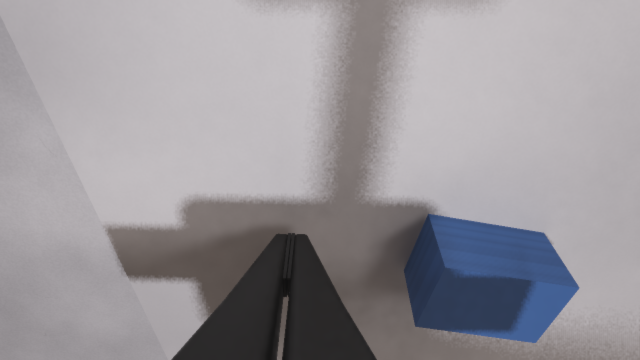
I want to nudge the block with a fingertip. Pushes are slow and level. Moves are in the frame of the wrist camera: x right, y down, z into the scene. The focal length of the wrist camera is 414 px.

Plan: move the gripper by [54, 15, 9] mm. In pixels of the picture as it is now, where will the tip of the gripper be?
[447, 280]

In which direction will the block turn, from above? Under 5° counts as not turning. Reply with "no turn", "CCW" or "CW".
CCW
